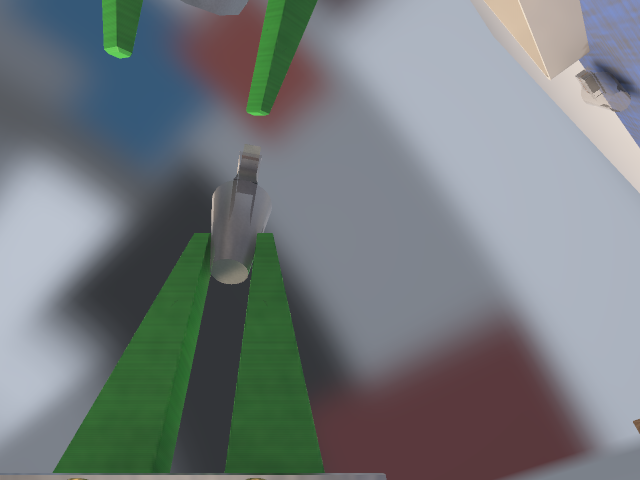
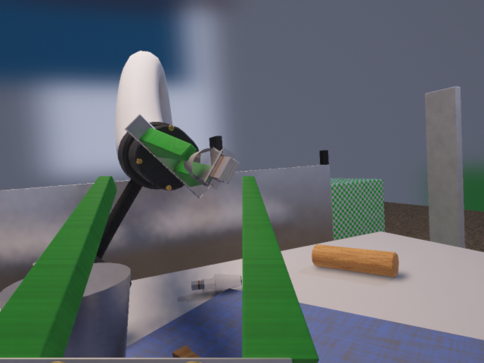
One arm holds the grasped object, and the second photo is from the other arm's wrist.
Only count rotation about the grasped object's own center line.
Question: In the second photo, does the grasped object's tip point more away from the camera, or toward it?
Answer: toward

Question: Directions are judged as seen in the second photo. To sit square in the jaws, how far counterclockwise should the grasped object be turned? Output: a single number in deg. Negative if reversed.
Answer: -13
